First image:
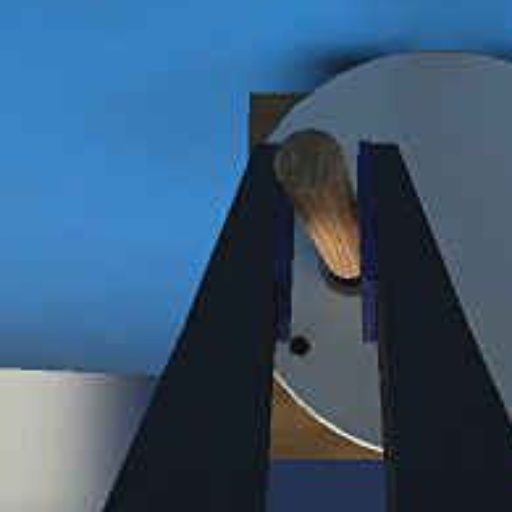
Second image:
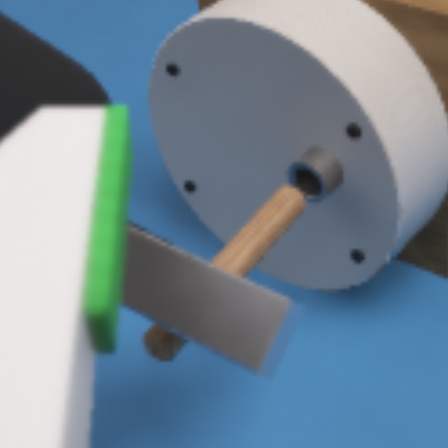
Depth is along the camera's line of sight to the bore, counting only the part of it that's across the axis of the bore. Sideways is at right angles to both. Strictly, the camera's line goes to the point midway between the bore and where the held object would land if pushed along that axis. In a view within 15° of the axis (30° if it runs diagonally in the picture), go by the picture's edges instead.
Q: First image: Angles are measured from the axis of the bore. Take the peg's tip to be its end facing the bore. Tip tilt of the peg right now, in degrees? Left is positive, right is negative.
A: -6°
